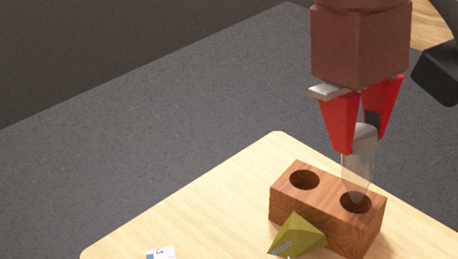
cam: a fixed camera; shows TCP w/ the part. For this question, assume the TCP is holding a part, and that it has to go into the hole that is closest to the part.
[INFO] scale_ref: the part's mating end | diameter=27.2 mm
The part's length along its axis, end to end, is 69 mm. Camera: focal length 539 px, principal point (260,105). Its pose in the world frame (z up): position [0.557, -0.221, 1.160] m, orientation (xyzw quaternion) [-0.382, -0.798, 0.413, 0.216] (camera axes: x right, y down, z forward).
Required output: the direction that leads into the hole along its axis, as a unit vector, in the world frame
[0.00, 0.00, -1.00]

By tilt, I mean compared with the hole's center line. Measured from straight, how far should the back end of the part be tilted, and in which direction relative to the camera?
10°, toward the camera

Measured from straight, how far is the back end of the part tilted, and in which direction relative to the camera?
10°, away from the camera

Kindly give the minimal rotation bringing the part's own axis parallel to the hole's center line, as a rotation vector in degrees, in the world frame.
[-11, 6, 0]

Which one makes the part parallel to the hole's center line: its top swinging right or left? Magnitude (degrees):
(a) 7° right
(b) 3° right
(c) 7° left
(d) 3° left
a

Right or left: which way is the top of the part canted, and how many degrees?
Left, 7 degrees

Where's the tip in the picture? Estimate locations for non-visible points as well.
(356,201)

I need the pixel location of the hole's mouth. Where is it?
(355,202)

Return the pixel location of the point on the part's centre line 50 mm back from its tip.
(357,151)

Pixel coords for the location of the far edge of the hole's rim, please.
(357,191)

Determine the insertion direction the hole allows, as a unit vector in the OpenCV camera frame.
[-0.03, 0.82, 0.57]

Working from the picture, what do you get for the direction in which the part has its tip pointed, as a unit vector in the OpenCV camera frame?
[0.05, 0.92, 0.39]

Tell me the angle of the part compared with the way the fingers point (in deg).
0°

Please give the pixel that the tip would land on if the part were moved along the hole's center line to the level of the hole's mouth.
(356,202)

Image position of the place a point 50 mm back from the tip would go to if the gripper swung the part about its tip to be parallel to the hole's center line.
(364,157)

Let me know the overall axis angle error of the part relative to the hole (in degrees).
12°
